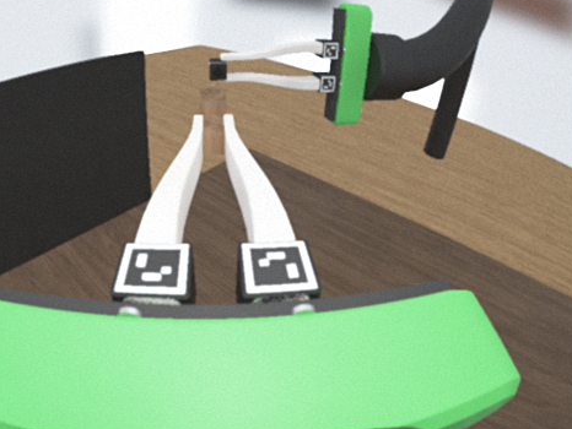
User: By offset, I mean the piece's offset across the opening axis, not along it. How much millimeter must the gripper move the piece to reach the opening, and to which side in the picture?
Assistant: 4.5 mm to the right
